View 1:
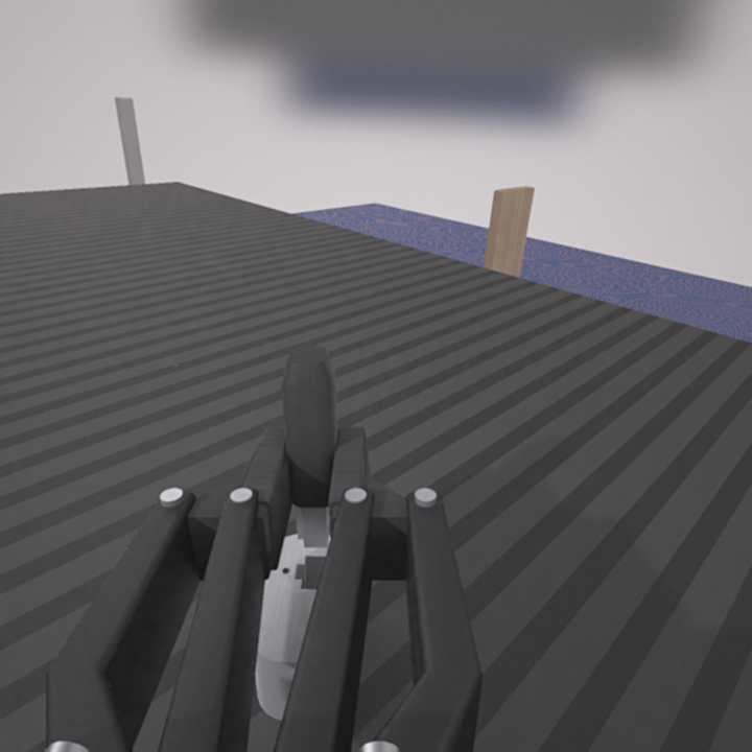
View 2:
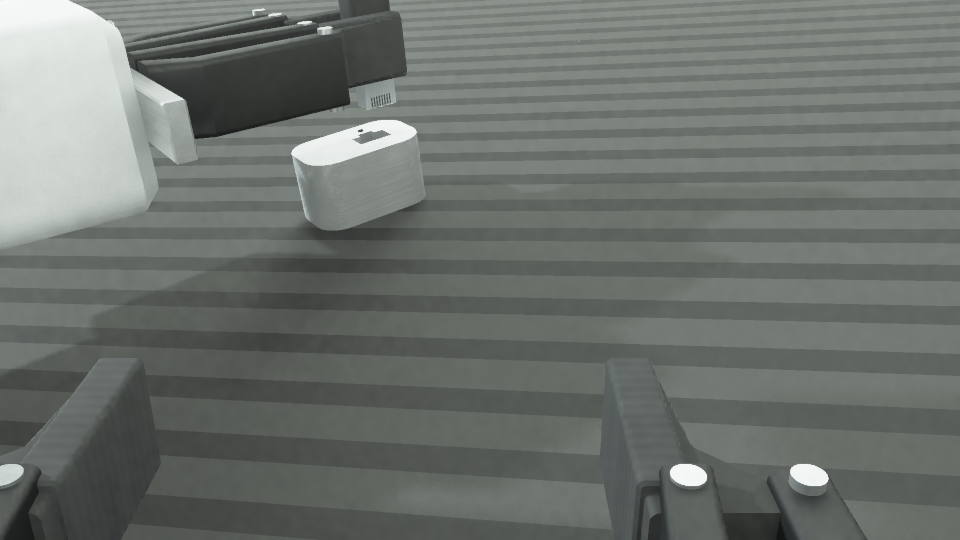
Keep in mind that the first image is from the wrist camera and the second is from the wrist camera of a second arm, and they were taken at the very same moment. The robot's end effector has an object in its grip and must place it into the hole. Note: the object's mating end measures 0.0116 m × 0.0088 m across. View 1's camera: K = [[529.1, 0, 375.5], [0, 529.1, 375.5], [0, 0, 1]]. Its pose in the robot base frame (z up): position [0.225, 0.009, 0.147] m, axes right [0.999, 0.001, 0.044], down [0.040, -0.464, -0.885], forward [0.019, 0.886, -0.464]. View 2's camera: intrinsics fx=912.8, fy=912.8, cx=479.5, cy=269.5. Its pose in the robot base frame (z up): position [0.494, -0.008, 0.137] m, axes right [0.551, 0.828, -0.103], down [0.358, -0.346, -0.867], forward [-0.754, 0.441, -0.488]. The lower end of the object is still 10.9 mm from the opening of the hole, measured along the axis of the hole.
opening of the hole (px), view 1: (315, 572)
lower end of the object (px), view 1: (318, 534)
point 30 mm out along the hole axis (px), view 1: (314, 491)
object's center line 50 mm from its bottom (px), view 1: (309, 375)
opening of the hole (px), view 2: (371, 137)
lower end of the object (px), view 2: (377, 104)
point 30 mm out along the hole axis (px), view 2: (357, 53)
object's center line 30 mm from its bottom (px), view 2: (365, 17)
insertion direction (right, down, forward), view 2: [0.10, 0.87, 0.49]
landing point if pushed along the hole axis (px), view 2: (382, 134)
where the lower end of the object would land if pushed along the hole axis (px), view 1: (318, 561)
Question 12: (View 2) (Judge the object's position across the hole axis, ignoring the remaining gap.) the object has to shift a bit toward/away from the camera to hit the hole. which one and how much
toward, 1.3 mm
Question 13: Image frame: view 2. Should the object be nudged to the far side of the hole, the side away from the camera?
No
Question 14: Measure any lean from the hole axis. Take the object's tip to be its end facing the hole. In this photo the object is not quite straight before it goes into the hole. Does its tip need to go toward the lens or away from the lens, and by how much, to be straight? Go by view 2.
Away from the lens, 4°
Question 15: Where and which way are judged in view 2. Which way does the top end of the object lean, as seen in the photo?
Right
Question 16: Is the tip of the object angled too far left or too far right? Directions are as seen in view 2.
Too far left
